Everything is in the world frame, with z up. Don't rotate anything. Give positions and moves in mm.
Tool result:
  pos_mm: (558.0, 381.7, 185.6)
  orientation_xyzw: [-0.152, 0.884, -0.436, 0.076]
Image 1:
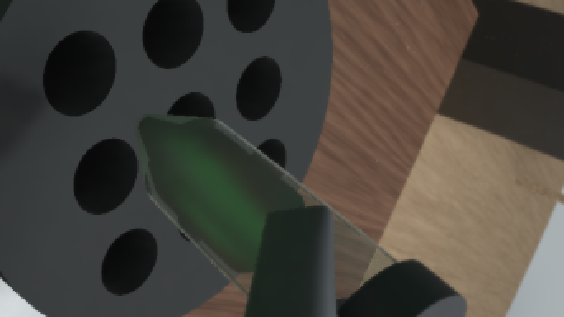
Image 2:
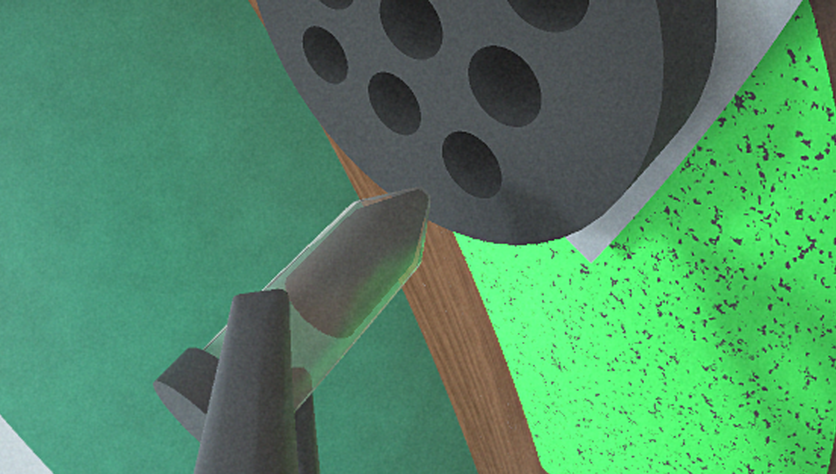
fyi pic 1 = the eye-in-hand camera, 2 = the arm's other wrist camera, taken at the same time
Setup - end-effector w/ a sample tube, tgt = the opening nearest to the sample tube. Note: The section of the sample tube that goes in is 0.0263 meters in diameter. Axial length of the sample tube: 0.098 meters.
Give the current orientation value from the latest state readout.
[-0.152, 0.884, -0.436, 0.076]

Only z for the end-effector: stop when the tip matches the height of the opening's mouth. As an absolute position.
(558.0, 381.7, 153.9)
